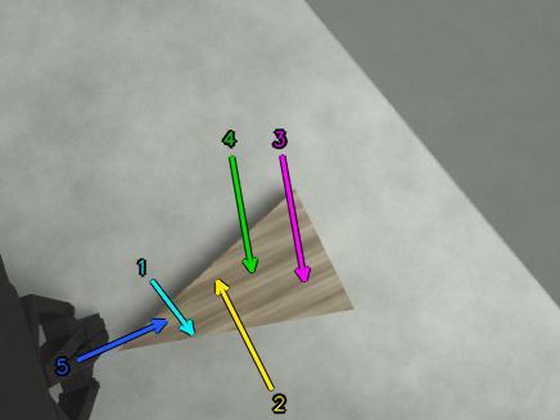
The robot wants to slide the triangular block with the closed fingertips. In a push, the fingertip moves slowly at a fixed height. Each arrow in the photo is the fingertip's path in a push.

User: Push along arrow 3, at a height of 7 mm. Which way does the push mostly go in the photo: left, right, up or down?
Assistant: down

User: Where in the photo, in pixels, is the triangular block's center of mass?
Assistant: [256, 278]

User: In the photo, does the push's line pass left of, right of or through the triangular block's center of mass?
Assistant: Right of it

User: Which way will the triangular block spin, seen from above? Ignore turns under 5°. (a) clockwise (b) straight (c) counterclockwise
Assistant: a
